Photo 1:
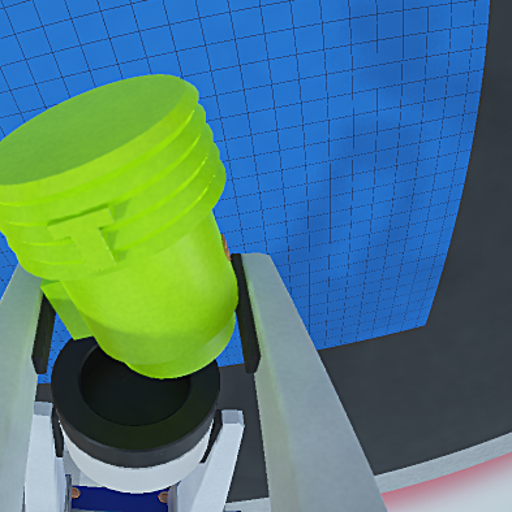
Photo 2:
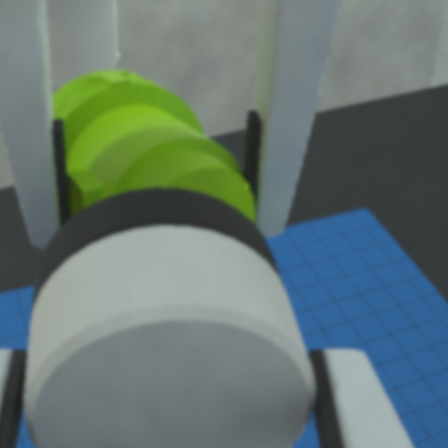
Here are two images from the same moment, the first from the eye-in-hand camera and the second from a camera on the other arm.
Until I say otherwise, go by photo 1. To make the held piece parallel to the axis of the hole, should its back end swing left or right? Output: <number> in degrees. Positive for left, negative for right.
-21

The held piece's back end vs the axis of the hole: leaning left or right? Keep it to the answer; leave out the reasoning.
left

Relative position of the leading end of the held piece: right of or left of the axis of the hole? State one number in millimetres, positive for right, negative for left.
7.7

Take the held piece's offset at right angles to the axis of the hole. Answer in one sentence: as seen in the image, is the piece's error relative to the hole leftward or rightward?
Its error is rightward.

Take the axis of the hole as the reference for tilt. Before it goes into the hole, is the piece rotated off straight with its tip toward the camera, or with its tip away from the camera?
It's rotated with its tip toward the camera.

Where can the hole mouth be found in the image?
(135, 376)

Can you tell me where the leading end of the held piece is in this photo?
(178, 333)

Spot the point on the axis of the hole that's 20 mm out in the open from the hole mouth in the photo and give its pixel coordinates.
(133, 311)

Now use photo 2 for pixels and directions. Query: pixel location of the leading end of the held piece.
(199, 230)

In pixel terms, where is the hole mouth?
(156, 290)

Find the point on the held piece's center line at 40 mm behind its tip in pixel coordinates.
(105, 150)

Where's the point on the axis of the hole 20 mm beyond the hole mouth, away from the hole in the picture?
(146, 211)

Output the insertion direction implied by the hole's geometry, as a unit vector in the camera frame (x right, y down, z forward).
[0.09, 0.55, -0.83]

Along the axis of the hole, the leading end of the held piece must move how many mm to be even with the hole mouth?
13.9 mm

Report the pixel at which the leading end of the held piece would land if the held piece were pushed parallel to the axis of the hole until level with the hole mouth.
(212, 286)

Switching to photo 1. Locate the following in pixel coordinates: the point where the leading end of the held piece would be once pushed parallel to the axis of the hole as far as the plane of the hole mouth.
(175, 375)
